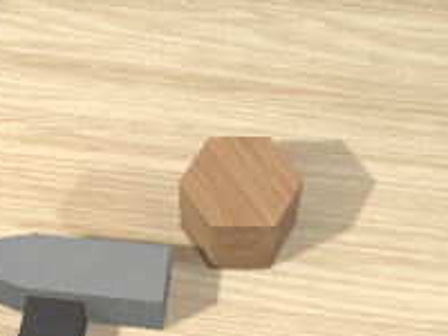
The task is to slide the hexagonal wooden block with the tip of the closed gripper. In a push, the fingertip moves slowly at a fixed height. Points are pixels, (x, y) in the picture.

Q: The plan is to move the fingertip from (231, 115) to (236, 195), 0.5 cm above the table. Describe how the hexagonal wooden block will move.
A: It slides along with almost no turn.
